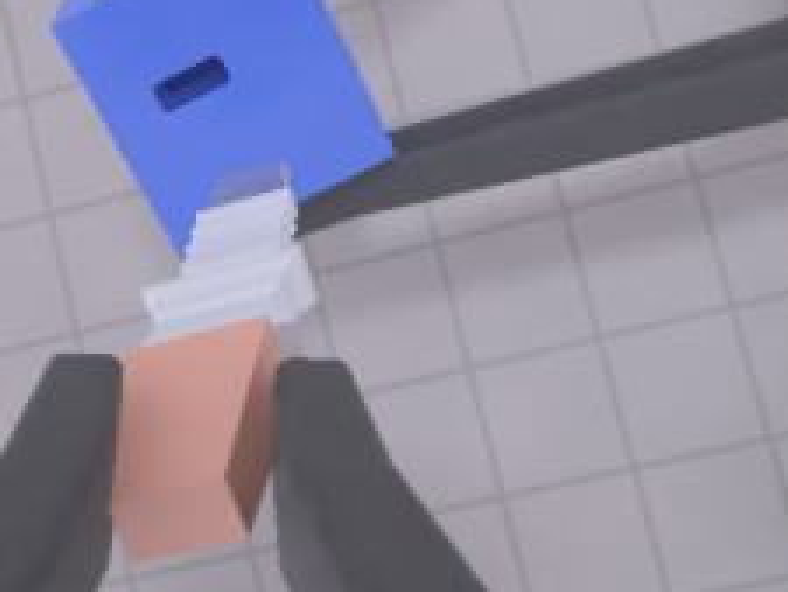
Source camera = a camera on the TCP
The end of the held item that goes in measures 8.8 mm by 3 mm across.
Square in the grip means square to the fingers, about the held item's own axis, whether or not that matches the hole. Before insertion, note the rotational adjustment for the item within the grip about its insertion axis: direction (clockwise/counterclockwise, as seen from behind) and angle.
Clockwise, 20.9°
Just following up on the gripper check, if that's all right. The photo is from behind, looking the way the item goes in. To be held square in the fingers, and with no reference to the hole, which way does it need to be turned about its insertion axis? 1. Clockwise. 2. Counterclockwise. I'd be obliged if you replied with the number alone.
1
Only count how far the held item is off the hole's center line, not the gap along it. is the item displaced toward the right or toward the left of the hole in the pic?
toward the right
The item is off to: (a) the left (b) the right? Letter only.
b
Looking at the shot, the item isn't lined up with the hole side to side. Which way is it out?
Right
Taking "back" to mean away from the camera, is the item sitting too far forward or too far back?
too far back
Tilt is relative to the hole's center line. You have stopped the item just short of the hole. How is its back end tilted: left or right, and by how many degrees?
Left, 7.0°
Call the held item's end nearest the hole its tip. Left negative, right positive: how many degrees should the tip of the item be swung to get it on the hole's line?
-7.0°
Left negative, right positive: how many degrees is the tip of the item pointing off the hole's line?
7.0°
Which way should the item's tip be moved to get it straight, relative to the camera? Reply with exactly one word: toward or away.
away
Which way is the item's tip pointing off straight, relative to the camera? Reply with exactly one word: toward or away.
toward
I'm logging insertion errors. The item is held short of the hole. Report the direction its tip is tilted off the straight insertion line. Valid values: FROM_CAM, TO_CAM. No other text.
TO_CAM
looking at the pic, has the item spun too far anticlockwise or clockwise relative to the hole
clockwise
